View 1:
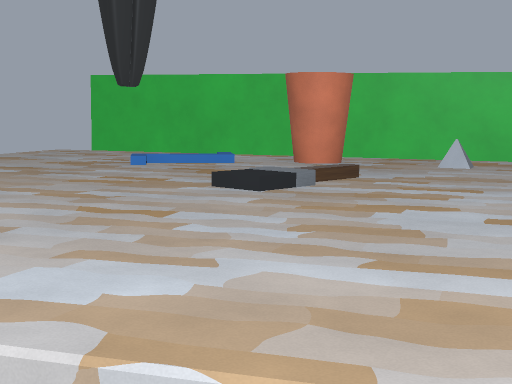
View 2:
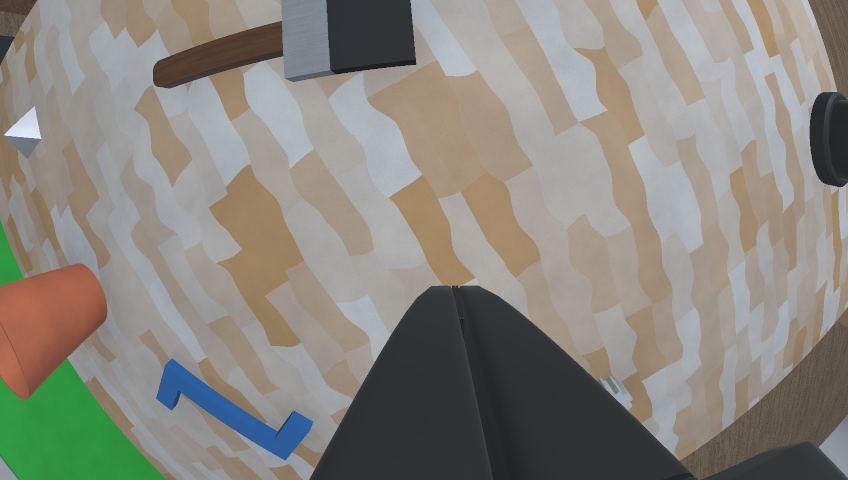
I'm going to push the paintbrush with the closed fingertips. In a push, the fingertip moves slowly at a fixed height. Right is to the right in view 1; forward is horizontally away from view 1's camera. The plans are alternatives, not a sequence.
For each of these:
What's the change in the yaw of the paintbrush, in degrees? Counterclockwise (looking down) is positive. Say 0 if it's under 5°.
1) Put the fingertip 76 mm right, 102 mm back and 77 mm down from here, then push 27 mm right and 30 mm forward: 0
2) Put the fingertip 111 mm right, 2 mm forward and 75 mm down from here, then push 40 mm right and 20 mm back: -17
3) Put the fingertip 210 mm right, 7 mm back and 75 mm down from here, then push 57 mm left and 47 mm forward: 32
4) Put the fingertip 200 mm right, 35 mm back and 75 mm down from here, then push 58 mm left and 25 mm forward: 19
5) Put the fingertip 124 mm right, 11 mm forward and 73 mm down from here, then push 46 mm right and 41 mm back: -27
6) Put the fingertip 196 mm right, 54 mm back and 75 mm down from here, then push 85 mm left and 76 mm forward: 49
